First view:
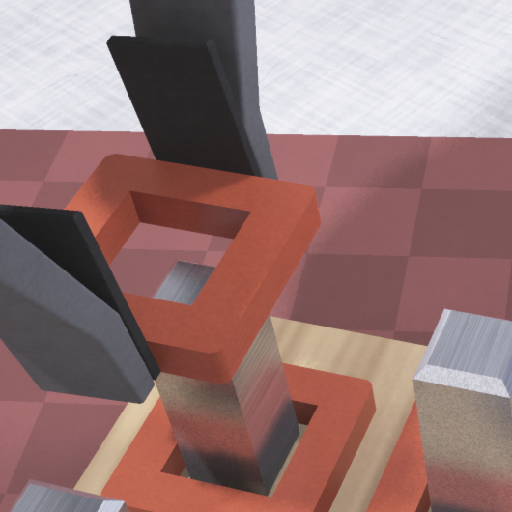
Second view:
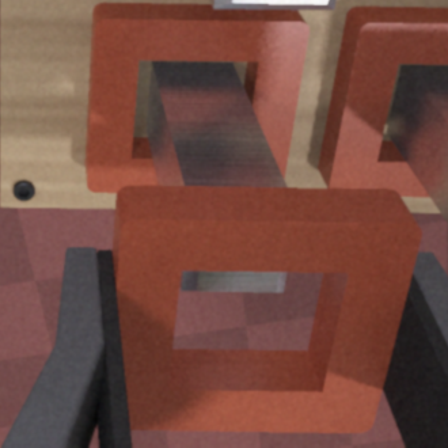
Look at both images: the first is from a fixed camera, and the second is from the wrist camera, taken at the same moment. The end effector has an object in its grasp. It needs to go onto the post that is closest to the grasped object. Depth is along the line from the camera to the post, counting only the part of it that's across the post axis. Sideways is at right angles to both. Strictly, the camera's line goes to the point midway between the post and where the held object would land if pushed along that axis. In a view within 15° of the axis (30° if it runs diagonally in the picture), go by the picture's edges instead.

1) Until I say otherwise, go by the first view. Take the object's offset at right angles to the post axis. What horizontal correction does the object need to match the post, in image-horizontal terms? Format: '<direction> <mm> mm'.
right 4 mm

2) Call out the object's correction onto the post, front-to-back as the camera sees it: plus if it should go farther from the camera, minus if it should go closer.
-3 mm
